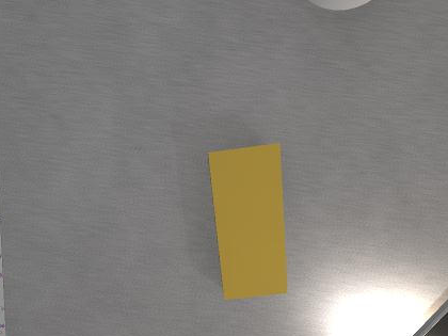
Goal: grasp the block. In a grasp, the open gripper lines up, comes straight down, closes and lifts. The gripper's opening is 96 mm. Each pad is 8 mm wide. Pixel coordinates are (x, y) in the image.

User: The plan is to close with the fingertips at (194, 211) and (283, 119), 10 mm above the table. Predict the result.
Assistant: It slips out as the fingers close.
